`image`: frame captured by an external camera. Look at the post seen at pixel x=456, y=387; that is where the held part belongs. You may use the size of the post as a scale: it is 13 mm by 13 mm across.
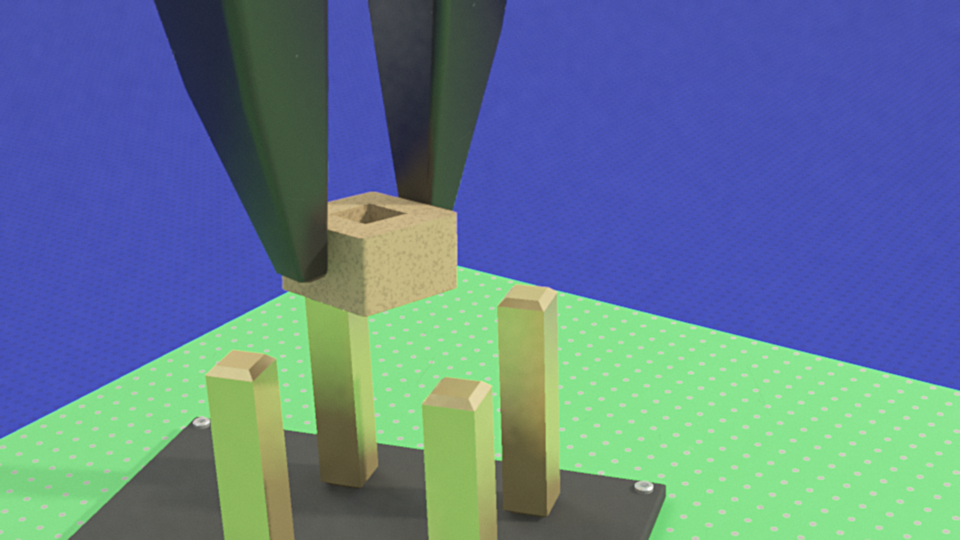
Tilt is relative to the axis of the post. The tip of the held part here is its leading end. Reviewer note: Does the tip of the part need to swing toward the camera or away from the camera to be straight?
The tip needs to swing 6° away from the camera.
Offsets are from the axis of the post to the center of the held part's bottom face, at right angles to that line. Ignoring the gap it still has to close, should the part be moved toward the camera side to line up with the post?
Yes
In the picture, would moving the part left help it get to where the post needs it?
No
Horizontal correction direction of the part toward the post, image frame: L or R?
R
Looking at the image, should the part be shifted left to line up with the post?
No
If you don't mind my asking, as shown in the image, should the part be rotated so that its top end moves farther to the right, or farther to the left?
Its top end should move 2° farther to the left.
